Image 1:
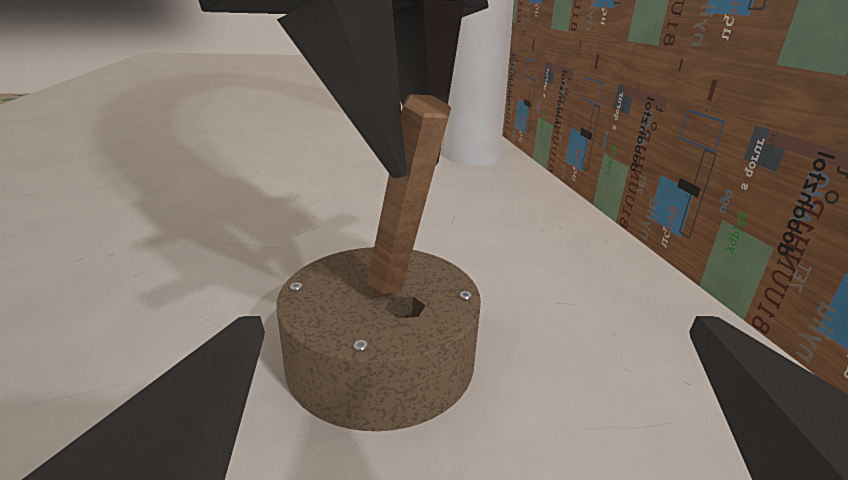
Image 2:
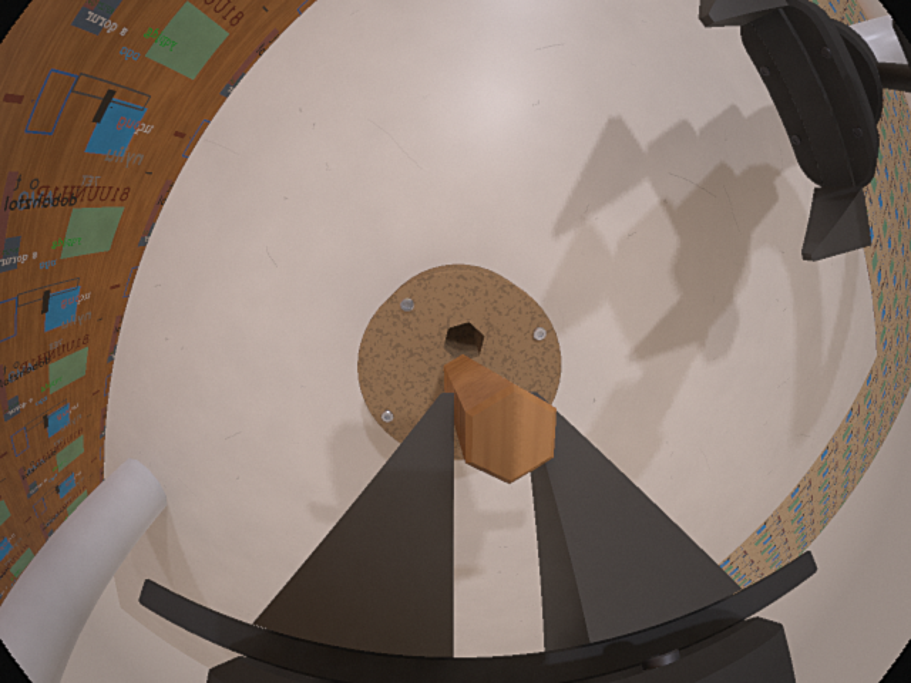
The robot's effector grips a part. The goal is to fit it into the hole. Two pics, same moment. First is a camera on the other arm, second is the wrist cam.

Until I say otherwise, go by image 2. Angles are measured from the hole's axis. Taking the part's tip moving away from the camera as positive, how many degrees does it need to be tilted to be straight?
-15.4°
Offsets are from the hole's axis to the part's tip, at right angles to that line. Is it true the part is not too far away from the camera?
No
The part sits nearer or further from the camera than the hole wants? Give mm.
Further, 13 mm.
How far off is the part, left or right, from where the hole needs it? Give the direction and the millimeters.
3 mm left
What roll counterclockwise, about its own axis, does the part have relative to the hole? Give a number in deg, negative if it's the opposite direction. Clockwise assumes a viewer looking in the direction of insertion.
12.0
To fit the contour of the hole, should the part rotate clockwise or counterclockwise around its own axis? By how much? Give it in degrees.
12.0 degrees clockwise
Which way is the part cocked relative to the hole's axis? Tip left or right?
left
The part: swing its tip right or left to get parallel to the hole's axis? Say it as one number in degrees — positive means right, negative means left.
5.2
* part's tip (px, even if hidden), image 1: (385, 281)
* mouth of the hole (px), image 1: (405, 307)
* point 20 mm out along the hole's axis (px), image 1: (406, 271)
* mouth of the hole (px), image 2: (464, 342)
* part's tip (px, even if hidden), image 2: (462, 375)
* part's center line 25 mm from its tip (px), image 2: (469, 383)
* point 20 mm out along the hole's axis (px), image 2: (466, 356)
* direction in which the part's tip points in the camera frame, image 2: [-0.08, -0.02, 1.00]
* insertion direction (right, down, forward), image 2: [-0.02, -0.29, 0.96]
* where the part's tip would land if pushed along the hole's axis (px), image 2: (461, 368)
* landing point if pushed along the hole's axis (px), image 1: (385, 296)
